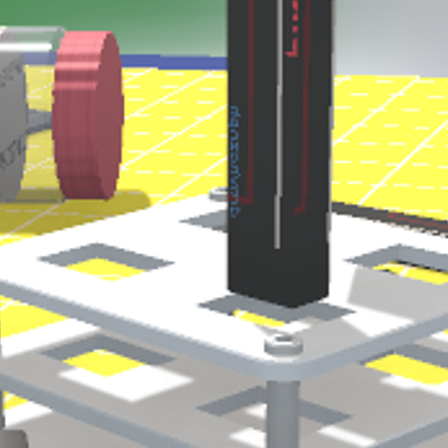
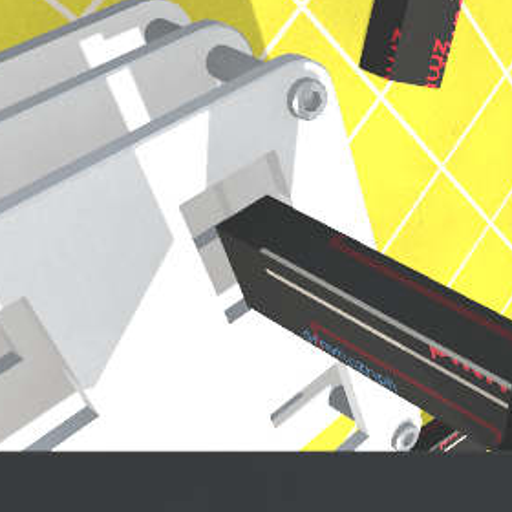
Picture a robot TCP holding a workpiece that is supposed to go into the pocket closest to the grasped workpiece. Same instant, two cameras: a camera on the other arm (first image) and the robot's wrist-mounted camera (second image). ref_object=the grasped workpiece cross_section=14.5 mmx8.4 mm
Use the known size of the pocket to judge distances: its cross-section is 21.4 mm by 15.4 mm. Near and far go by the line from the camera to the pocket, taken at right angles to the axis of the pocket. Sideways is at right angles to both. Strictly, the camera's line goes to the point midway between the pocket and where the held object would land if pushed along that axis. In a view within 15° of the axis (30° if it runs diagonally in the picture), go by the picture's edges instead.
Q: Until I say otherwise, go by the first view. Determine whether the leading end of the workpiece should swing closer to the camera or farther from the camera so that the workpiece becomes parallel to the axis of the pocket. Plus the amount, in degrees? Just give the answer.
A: Farther, 0.1°
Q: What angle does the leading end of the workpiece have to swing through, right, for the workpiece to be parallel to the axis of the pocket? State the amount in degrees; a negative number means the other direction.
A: -0.1
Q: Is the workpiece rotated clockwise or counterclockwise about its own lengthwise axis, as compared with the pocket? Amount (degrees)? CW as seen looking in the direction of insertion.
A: 0.0°
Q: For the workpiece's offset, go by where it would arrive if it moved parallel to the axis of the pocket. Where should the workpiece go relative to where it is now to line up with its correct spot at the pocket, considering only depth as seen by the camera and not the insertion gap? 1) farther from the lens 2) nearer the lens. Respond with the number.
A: 2
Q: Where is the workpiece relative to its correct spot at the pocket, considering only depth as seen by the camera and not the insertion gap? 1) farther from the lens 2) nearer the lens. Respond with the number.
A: 1
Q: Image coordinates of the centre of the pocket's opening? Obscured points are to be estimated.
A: (274, 308)
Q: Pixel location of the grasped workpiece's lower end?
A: (277, 295)
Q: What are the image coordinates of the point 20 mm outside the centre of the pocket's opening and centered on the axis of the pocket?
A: (276, 185)
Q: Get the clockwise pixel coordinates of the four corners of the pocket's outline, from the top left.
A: (193, 305), (260, 285), (357, 311), (290, 333)
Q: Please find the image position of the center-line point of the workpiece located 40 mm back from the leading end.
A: (280, 40)
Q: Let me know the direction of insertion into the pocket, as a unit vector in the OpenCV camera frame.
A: [0.04, 0.91, 0.41]
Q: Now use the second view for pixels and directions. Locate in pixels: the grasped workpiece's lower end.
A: (254, 250)
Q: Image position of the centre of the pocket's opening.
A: (251, 238)
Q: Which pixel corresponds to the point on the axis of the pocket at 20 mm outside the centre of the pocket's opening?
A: (351, 292)
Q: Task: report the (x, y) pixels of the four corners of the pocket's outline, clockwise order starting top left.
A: (177, 205), (274, 148), (313, 265), (229, 324)
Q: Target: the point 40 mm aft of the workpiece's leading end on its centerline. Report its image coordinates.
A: (470, 369)
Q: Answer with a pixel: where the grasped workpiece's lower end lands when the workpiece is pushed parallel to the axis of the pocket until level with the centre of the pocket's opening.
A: (246, 245)
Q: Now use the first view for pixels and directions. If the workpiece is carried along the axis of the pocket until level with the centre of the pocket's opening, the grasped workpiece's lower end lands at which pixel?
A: (277, 306)
